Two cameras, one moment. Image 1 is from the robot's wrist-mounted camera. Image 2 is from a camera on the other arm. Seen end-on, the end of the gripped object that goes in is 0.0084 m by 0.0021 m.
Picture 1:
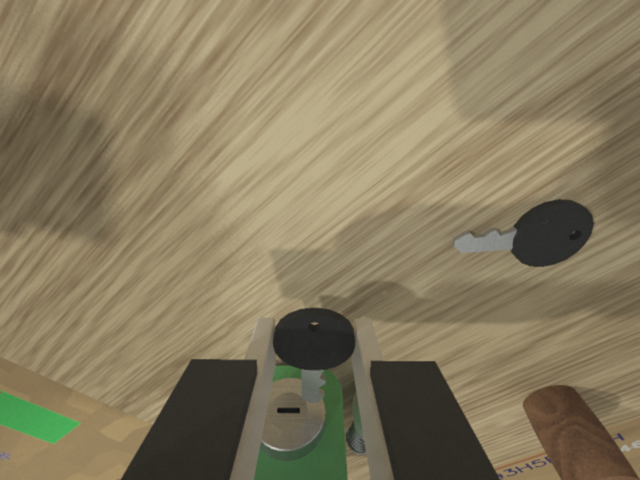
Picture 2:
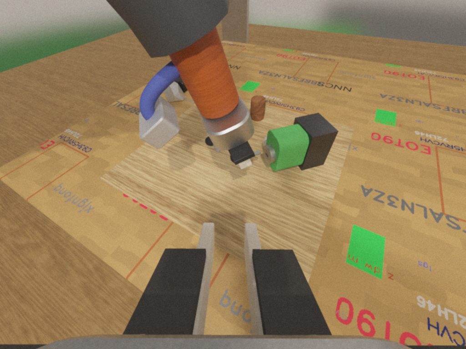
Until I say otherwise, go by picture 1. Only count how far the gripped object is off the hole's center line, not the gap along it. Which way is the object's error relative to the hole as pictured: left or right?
Right
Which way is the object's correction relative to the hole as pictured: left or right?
Left
